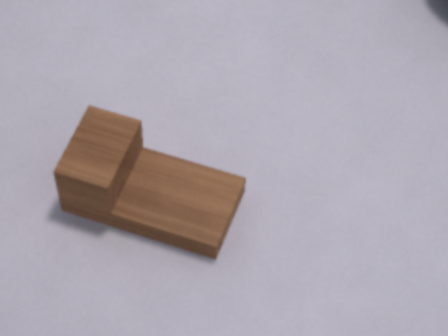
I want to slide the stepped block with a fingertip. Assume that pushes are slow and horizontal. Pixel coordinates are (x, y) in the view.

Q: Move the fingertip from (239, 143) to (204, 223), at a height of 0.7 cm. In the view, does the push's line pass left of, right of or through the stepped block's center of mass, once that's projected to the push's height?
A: Right of it

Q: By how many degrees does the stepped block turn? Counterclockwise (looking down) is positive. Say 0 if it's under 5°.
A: -36
